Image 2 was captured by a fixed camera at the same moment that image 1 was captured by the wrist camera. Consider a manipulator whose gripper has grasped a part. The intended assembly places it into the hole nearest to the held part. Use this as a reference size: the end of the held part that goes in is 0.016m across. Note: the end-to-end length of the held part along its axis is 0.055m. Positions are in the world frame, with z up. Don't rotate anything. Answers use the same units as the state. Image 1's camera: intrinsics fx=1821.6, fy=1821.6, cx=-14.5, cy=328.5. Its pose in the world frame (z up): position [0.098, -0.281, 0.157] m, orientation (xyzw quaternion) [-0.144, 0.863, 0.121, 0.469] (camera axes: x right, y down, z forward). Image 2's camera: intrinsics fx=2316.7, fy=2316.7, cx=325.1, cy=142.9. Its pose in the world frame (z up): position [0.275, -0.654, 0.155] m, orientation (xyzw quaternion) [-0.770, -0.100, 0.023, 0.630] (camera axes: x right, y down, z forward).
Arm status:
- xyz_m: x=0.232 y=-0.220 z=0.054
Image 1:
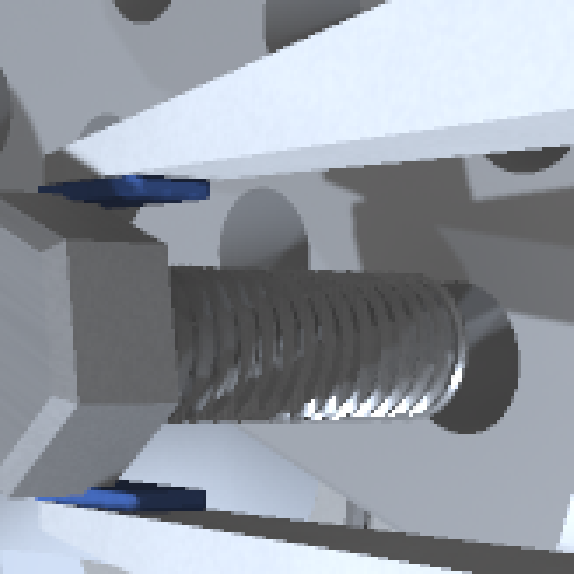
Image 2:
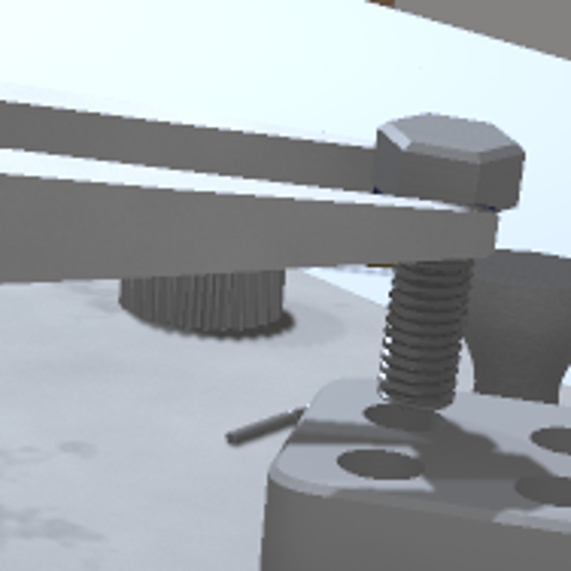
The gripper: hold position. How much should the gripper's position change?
x=0.000 y=0.000 z=0.000
